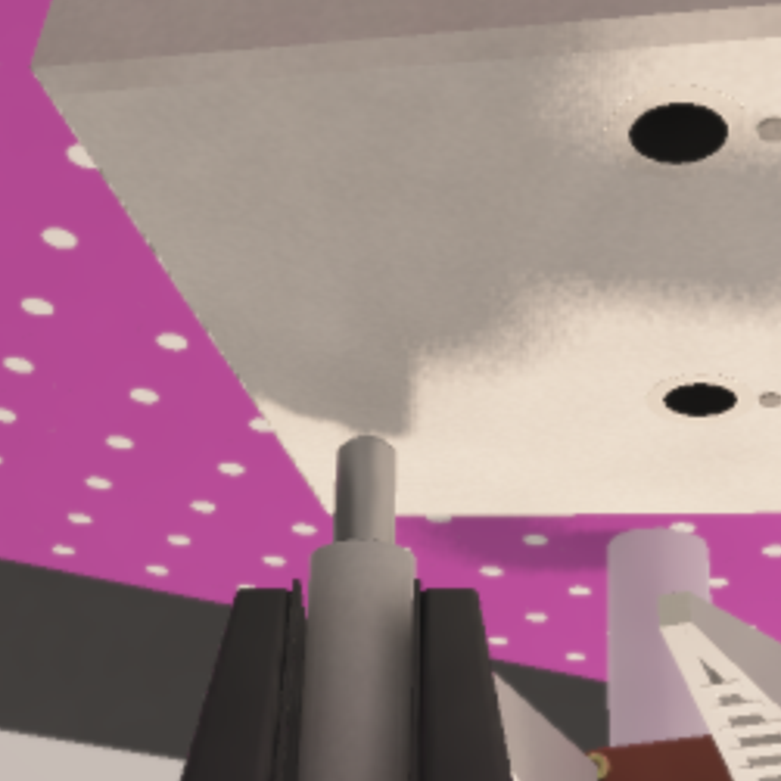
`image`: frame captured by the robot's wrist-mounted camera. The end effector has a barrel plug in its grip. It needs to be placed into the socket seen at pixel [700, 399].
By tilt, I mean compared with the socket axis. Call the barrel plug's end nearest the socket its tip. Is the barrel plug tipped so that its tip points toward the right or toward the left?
Its tip points toward the left.
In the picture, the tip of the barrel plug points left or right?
left
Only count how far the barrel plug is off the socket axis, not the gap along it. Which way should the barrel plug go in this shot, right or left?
It should go right.
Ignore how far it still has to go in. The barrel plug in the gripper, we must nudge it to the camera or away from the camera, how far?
To the camera, 7.1 mm.
